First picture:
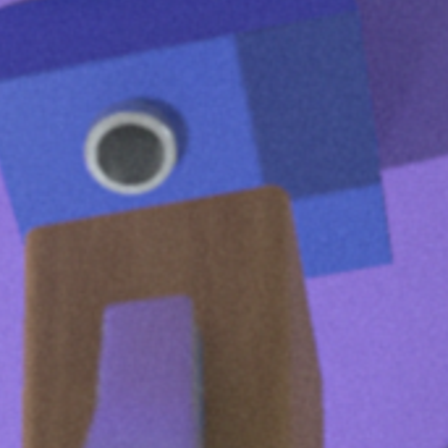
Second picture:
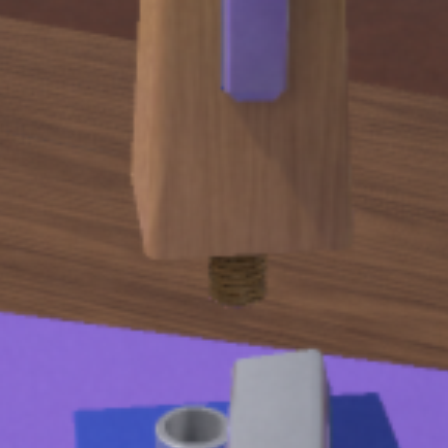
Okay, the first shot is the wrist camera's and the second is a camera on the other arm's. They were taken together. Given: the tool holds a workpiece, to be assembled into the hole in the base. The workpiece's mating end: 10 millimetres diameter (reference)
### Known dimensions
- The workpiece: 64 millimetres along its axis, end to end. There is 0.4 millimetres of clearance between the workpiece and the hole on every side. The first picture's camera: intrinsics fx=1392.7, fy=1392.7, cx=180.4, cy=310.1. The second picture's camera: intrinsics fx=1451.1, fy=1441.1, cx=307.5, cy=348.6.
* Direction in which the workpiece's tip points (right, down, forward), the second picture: [-0.03, 0.85, 0.53]
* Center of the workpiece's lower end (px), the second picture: (237, 294)
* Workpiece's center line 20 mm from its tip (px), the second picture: (238, 188)
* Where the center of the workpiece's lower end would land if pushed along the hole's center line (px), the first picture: (176, 156)
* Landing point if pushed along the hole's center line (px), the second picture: (233, 429)
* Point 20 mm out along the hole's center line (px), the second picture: (195, 332)
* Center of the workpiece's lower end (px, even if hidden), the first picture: (179, 250)
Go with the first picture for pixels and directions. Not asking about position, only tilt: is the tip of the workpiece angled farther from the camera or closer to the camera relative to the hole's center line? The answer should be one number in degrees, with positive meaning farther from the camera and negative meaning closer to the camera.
0
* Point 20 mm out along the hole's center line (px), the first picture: (128, 219)
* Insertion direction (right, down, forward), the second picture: [-0.05, 0.84, 0.53]
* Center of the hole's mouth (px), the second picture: (194, 426)
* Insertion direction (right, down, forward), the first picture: [-0.02, -0.55, 0.84]
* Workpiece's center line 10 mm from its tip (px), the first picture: (179, 289)
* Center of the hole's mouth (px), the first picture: (130, 155)
